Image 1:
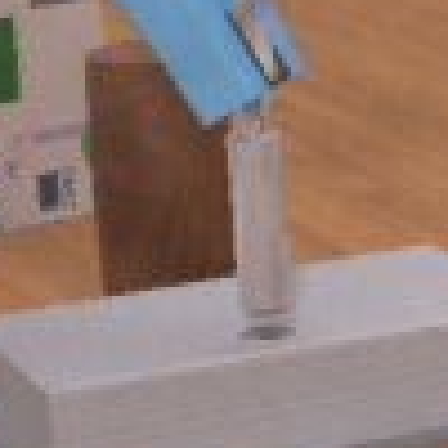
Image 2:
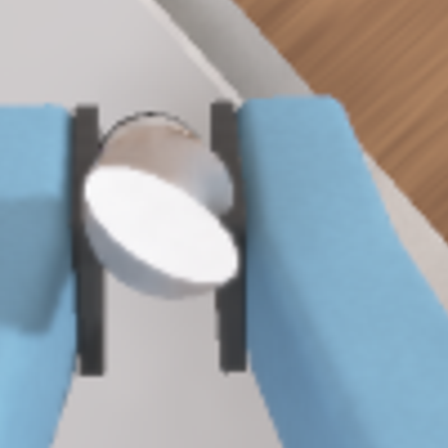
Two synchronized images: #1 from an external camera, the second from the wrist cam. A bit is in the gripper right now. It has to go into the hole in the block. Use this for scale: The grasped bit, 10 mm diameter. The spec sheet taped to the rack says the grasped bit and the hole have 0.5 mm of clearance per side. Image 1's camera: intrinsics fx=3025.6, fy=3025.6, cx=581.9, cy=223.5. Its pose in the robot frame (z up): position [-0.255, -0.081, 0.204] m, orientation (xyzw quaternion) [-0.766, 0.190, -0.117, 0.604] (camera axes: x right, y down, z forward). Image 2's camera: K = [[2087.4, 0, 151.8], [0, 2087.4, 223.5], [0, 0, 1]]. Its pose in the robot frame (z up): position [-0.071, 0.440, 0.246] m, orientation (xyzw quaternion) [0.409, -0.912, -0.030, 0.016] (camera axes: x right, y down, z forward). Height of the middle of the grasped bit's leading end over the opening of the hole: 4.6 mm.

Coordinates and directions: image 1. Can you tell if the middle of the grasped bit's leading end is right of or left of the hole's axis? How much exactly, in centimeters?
0.0 cm
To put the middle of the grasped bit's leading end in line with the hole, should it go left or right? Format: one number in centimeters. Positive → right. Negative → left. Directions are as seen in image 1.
0.0
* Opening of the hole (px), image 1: [267, 333]
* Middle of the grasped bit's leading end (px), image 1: [267, 309]
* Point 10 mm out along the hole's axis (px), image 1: [263, 282]
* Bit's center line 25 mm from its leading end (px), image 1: [257, 181]
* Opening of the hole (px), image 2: [150, 170]
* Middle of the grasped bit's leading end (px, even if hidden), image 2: [152, 169]
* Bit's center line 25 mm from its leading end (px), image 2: [154, 181]
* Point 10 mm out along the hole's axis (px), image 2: [151, 175]
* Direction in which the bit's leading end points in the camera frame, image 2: [-0.01, -0.07, 1.00]
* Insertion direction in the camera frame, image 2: [-0.01, -0.07, 1.00]
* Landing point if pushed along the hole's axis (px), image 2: [151, 167]
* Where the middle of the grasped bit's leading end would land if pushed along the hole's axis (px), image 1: [269, 333]
